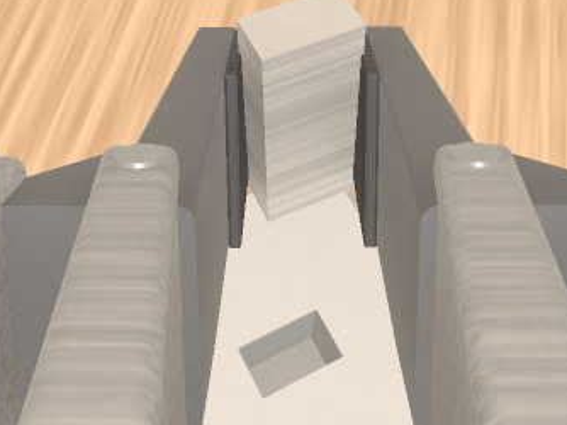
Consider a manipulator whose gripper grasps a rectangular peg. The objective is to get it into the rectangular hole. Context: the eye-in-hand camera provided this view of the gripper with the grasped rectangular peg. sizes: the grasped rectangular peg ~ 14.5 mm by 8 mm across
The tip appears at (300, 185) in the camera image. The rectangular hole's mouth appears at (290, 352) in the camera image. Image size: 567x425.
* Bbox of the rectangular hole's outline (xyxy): [237, 309, 343, 398]
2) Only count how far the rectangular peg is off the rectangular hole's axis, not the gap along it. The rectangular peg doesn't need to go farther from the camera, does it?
No, it doesn't.
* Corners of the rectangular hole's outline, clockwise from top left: (237, 348), (316, 309), (343, 356), (262, 398)
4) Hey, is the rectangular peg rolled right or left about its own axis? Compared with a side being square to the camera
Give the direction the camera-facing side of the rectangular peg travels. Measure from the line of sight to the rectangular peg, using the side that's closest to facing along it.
Right
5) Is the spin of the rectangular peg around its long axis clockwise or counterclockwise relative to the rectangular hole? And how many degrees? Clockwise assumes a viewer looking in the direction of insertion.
3° clockwise
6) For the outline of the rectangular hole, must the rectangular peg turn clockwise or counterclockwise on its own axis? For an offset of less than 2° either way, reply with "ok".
Counterclockwise
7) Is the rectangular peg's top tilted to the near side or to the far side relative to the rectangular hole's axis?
Far side
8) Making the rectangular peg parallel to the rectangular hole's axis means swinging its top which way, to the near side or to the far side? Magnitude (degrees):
6° to the near side
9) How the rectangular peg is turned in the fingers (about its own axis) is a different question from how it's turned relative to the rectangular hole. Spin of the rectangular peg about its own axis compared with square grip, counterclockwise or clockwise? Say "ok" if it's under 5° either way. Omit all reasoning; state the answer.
Counterclockwise
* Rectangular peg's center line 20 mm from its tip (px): (300, 101)
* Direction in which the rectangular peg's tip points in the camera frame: [0.03, 0.70, 0.71]
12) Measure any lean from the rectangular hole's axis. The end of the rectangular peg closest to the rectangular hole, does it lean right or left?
It leans right.
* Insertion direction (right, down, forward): [-0.03, 0.62, 0.78]
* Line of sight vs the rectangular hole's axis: 20°
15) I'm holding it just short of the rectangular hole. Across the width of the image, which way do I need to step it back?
To the right.
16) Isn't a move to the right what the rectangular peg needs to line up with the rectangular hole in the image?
Yes
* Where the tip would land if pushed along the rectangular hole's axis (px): (287, 293)
